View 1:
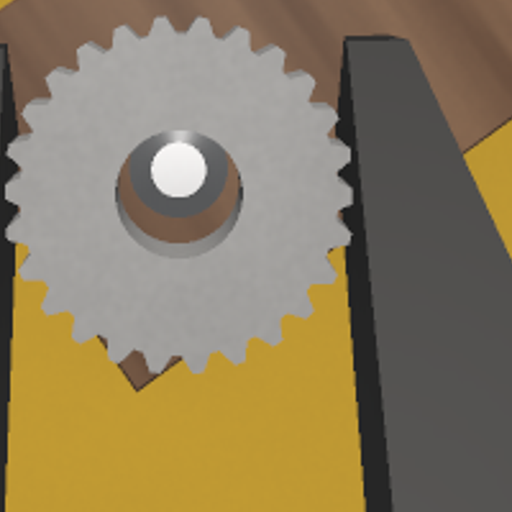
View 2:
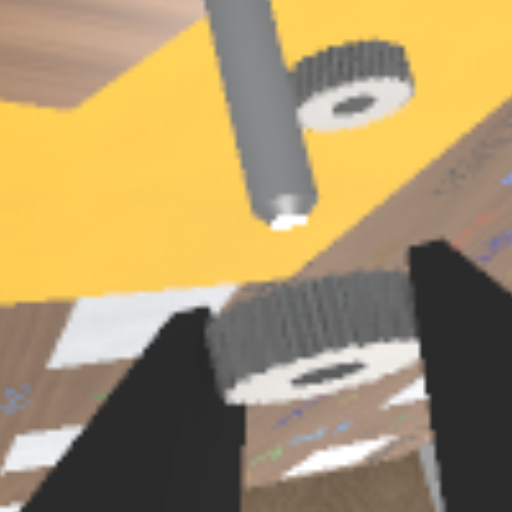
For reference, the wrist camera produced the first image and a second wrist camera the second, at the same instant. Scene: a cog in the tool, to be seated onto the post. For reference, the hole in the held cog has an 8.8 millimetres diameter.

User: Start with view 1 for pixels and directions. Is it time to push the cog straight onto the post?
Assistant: Yes. It's lined up and straight, so slide it straight on.
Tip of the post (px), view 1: (178, 169)
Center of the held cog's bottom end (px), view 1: (178, 182)
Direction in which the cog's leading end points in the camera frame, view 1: [-0.01, 0.07, 1.00]
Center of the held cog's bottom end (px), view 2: (310, 306)
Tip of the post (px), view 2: (289, 221)
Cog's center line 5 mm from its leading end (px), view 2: (321, 348)
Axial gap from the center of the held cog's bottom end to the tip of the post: 10 mm
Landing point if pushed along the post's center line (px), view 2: (289, 221)
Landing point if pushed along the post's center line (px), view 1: (178, 170)
